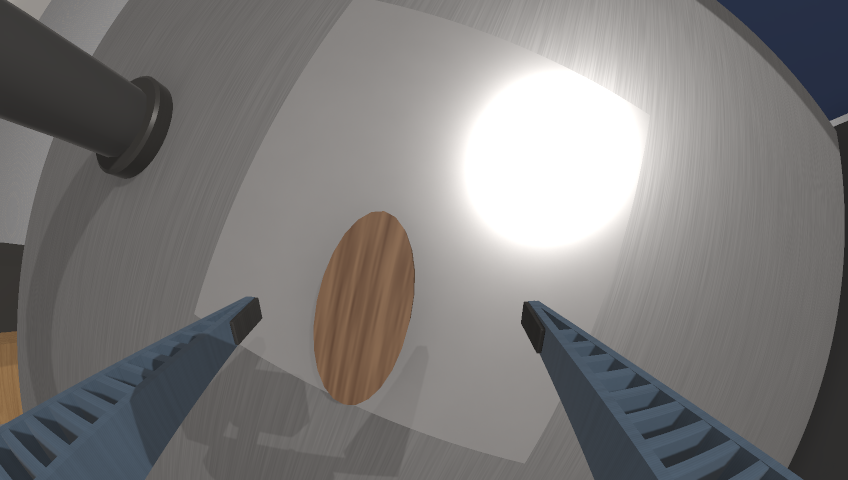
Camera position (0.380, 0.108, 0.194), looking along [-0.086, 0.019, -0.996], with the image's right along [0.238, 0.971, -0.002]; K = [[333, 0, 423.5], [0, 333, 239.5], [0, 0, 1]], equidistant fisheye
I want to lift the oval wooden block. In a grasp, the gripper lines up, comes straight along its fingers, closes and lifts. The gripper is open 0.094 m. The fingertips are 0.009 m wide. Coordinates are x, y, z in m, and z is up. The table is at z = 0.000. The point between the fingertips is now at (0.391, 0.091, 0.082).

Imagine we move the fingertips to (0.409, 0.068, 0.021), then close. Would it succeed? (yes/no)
no

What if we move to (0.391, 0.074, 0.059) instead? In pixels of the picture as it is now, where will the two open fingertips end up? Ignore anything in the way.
(252, 309) and (466, 316)

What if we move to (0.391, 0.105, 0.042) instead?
(324, 293) and (523, 294)

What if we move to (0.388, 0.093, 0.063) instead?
(284, 293) and (511, 296)

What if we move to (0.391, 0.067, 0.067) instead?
(230, 314) and (451, 324)
